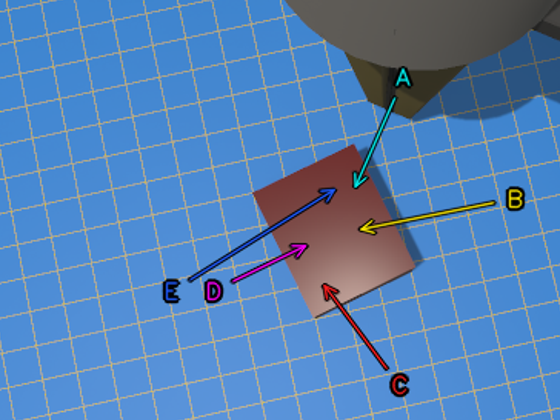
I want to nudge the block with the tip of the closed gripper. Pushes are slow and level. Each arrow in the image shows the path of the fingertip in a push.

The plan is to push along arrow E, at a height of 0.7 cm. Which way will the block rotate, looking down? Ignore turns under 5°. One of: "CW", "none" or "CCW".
CW
